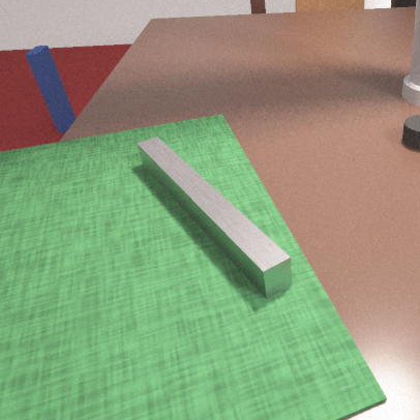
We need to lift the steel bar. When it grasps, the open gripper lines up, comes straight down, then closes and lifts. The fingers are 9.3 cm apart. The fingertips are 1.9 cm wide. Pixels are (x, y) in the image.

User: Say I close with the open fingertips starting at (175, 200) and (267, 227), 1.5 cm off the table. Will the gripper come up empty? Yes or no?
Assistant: Yes
